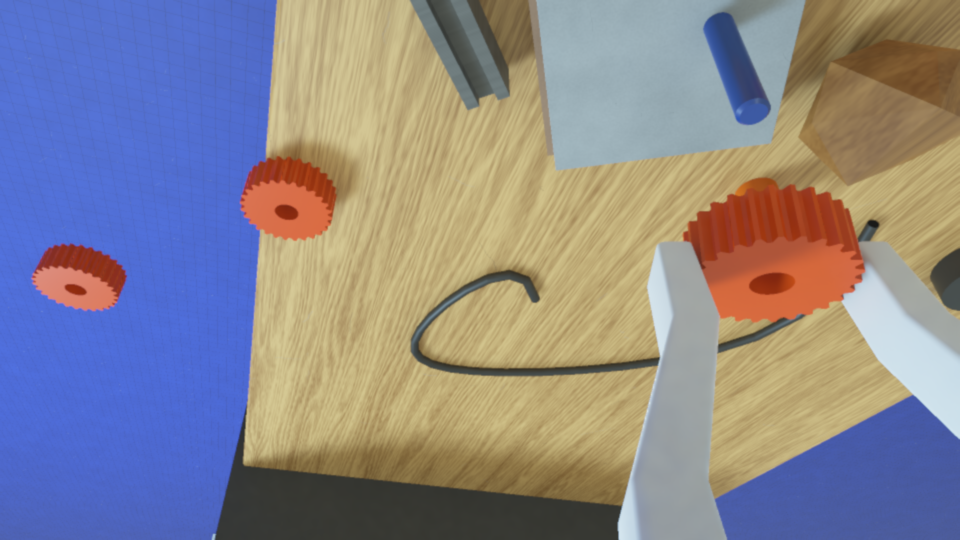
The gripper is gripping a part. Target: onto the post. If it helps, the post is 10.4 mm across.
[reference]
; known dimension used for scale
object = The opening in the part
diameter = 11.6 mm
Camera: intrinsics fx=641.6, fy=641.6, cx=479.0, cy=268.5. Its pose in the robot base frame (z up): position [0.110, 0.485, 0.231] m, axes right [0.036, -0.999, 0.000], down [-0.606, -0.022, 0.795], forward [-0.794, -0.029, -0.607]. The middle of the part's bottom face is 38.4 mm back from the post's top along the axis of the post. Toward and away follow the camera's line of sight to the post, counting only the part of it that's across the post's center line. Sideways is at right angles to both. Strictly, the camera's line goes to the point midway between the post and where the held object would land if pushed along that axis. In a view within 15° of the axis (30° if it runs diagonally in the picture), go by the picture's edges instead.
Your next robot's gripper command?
Tilt the part's tail end 7 deg right, pivoting on its leading end. Move the part 9 mm right and 8 mm towards the camera. Then push it straight on.
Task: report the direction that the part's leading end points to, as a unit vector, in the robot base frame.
[0.09, -0.09, -0.99]
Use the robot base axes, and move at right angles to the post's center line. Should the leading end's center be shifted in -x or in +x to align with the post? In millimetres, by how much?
12 mm +x
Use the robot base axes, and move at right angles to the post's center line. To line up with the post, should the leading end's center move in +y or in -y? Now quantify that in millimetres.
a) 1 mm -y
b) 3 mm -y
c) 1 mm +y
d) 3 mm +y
b
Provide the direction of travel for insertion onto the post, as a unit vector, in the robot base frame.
[0.00, 0.00, -1.00]
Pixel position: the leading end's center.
(763, 234)
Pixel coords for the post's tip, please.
(753, 114)
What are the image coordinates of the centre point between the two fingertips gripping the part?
(764, 266)
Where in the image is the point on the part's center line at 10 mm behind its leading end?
(768, 264)
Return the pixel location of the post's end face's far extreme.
(757, 123)
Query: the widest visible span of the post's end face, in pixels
30
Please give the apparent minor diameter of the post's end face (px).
19
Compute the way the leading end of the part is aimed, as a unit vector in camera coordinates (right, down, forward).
[0.09, -0.84, 0.53]
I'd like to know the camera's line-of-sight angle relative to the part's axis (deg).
56
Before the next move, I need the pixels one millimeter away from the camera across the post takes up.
2.3
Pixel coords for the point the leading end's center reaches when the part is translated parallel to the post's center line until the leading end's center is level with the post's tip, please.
(730, 143)
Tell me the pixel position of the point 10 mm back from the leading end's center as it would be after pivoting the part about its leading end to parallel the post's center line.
(772, 262)
